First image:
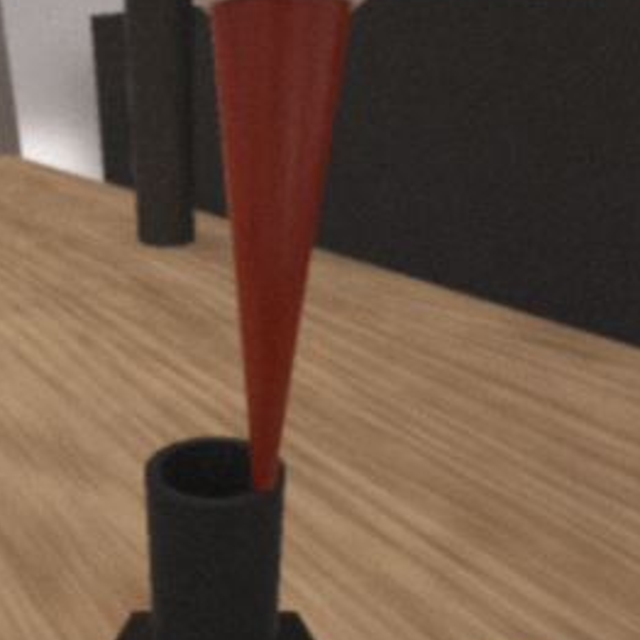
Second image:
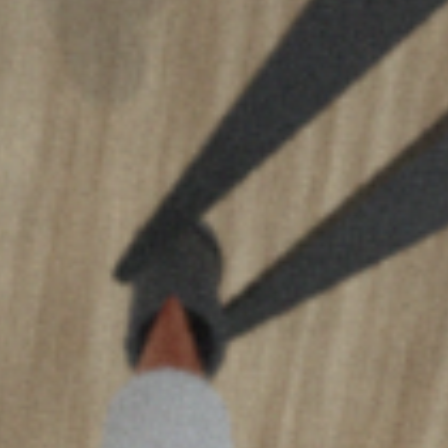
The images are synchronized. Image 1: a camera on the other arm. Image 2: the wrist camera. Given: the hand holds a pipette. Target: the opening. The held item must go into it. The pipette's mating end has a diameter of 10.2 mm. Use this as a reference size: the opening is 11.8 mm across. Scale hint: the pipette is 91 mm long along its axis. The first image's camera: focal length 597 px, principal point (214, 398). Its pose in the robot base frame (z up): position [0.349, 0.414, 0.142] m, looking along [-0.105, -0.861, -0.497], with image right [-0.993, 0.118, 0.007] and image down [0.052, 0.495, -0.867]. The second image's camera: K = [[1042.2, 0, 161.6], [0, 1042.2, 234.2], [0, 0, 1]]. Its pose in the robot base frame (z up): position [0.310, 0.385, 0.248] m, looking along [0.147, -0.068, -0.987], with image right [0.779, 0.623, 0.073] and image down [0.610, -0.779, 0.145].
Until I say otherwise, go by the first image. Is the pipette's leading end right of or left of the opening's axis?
right

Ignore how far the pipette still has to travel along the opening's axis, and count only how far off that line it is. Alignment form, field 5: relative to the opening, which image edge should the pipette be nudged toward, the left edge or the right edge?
Left edge

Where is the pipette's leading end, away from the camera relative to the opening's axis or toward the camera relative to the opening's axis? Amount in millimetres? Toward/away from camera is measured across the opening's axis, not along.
toward, 4 mm

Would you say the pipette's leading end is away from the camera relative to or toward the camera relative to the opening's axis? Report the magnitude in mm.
toward, 4 mm

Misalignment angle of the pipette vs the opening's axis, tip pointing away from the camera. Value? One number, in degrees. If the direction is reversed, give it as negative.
-1
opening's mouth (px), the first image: (214, 467)
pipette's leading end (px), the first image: (263, 486)
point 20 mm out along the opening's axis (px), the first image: (214, 274)
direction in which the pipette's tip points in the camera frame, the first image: [0.00, 0.93, 0.37]
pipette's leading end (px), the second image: (172, 304)
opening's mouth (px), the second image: (175, 345)
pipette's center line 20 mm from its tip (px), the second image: (170, 355)
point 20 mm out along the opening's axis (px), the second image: (176, 400)
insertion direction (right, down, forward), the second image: [0.01, -0.24, 0.97]
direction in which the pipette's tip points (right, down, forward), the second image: [0.02, -0.25, 0.97]
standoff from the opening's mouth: 0 mm
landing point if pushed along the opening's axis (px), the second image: (172, 303)
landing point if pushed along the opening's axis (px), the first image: (263, 487)
